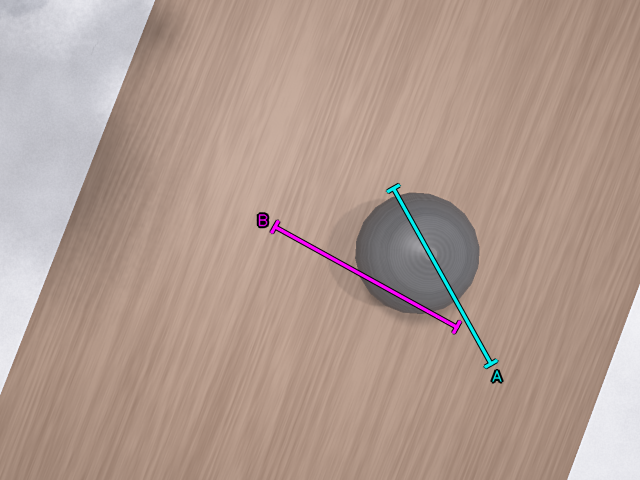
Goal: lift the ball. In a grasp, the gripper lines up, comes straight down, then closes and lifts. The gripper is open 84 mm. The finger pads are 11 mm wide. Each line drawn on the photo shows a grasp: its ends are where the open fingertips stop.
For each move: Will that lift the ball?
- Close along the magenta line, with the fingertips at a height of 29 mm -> No
